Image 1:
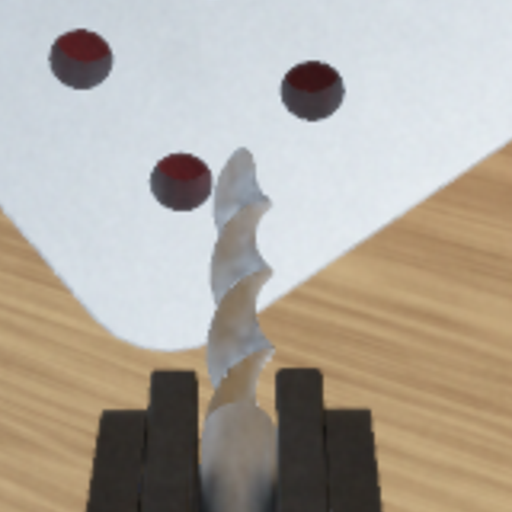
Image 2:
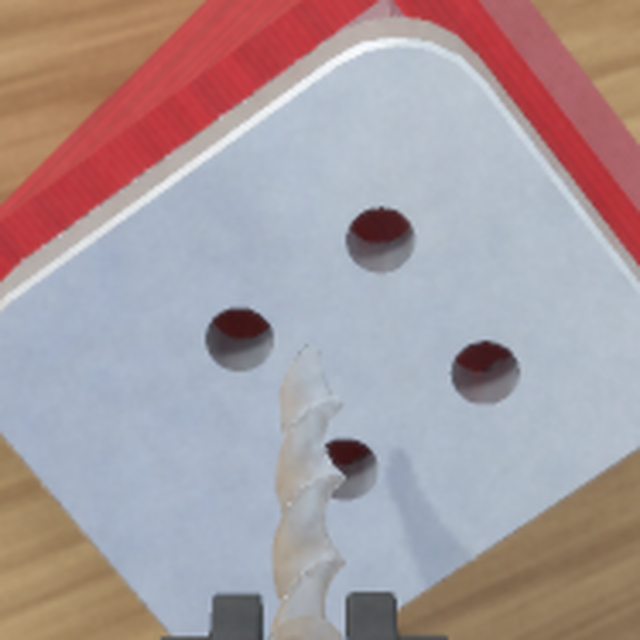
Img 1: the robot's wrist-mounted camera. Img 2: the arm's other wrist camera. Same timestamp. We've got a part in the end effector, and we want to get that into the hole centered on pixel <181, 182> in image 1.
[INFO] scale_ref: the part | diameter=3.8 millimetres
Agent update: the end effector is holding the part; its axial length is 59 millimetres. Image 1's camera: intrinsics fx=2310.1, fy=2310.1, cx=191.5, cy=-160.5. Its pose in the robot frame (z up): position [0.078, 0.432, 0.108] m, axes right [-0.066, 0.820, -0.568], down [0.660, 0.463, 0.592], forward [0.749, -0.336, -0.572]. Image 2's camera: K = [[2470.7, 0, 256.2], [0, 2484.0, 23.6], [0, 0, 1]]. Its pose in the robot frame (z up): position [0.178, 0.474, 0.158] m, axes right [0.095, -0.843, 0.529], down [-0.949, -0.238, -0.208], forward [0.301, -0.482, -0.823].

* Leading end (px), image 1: (243, 173)
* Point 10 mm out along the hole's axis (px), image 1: (176, 245)
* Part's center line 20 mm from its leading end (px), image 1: (241, 318)
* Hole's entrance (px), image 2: (380, 240)
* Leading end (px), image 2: (311, 372)
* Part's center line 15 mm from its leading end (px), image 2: (309, 484)
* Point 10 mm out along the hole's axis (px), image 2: (384, 299)
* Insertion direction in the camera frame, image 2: [0.03, -0.27, 0.96]
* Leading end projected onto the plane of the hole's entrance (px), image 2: (312, 312)
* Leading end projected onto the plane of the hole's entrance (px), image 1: (244, 116)

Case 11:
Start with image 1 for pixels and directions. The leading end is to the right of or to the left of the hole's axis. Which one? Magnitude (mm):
Right, 4 mm

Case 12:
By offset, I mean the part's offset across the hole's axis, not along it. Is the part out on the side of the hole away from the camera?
No

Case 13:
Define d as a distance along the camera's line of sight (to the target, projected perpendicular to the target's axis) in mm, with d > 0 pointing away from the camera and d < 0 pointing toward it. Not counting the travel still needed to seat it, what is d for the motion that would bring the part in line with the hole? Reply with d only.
5
